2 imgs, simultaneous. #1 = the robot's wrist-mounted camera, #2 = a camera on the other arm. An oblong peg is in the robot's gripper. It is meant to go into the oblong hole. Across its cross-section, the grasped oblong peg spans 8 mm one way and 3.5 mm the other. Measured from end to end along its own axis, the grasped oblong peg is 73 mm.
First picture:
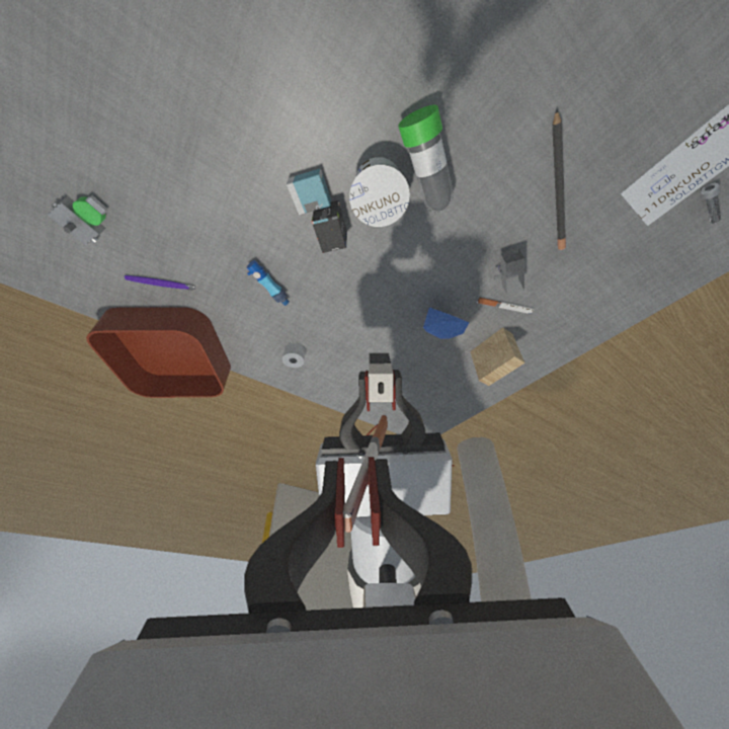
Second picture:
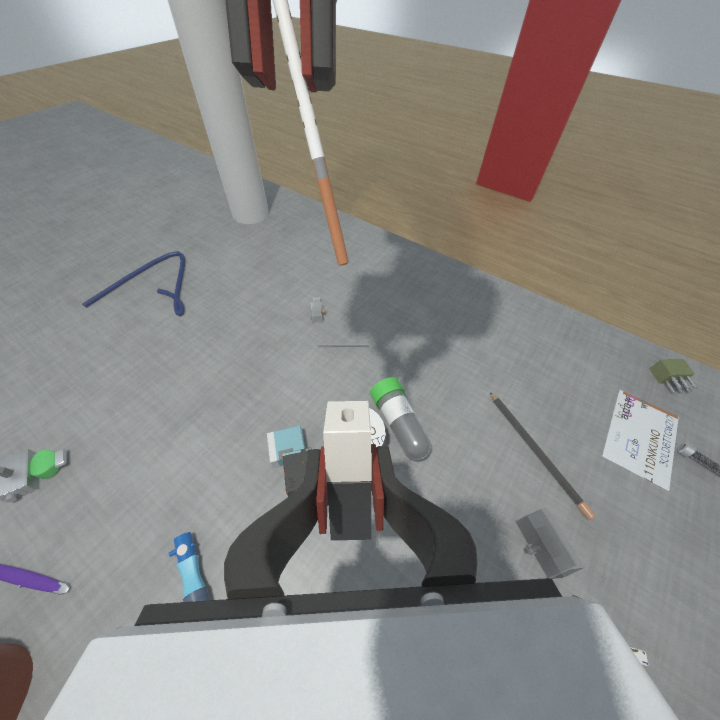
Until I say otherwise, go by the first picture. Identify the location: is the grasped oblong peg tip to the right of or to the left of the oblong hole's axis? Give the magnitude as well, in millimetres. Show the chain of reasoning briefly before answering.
Tip at (384, 421), oblong hole at (380, 387)
Gap along the axis ≈ 53.1 mm
Pushed straight in, it lands at (381, 385)
Its miss has a component of 0.6 px to the right
Scale that way ≈ 1.49 px/mm
Offset = 0.6 / 1.49 = 0.4 mm
Answer: 0.4 mm right

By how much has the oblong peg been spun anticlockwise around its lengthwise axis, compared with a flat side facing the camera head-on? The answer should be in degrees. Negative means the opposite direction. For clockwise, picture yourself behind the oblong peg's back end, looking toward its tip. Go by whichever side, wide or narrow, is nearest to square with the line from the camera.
22

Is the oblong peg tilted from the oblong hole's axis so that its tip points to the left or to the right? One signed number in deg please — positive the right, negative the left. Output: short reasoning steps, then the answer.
Tip at (384, 421)
50 mm back along its center line: (362, 480)
If it were straight, that would be at (389, 482)
The difference has a component of 27.2 px to the left
At about 2.61 px/mm, that's 27.2 / 2.61 = 10.4 mm
Its back end leans asin(10.4 / 50) = 12° that way, so its tip points to the right
Answer: 12

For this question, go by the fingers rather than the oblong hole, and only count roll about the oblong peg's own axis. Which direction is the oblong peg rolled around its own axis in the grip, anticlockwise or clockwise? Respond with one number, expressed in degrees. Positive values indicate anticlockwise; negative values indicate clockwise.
4

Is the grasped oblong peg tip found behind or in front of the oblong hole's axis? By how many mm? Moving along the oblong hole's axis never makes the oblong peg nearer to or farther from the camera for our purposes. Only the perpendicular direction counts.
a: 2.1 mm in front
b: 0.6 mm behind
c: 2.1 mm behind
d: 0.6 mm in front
a

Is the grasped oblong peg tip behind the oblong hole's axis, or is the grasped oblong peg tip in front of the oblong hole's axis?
in front
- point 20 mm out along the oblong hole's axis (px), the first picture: (381, 399)
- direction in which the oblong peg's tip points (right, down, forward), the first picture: [0.22, -0.29, 0.93]
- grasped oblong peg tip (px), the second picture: (343, 264)
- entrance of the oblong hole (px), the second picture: (347, 414)
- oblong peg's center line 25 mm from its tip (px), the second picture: (321, 174)
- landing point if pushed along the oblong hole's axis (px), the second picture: (348, 411)
